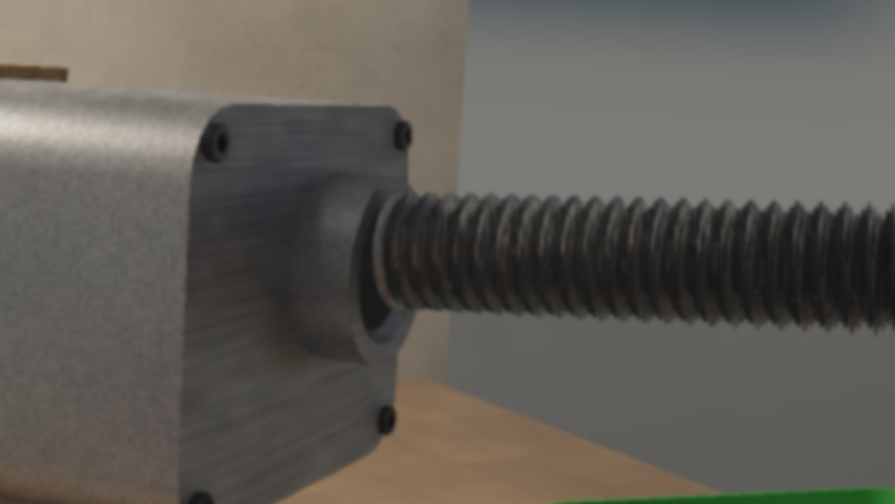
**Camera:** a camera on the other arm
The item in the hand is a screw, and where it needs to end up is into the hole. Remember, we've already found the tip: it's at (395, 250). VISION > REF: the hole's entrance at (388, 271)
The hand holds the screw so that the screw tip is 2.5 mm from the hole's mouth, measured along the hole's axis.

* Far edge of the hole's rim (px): (411, 273)
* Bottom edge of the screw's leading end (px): (392, 304)
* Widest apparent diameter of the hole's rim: 122 px
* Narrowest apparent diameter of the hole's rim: 47 px
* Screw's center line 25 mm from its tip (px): (538, 255)
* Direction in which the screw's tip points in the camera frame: [-0.94, -0.04, 0.34]
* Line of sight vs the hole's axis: 67°
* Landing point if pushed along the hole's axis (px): (381, 248)

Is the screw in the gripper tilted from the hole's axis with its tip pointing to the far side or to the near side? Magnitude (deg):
1° to the far side

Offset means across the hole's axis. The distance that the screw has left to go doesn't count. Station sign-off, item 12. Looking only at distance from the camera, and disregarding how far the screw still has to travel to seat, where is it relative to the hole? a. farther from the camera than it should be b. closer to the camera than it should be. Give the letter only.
b

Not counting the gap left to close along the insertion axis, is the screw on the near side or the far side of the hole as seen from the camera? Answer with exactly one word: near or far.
near

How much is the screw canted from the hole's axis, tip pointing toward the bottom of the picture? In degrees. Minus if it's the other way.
4

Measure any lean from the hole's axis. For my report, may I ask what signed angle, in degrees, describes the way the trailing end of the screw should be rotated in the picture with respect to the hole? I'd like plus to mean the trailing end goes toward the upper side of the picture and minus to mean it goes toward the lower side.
-4°
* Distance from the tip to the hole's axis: 5.7 mm
